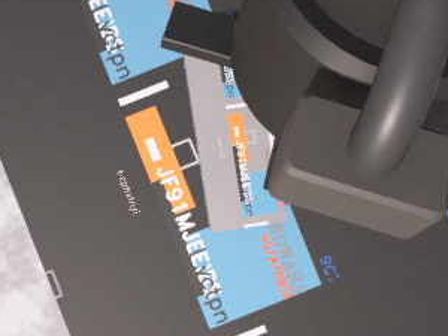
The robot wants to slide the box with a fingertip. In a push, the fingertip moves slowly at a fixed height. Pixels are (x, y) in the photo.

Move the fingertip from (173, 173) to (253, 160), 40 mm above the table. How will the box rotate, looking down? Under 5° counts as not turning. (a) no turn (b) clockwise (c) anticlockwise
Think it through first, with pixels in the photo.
In the photo, it goes mostly right.
The center of mass is at (232, 137).
The push's line passes below the center of mass.
Pushing right, below the center of mass, turns it counterclockwise.
Answer: c
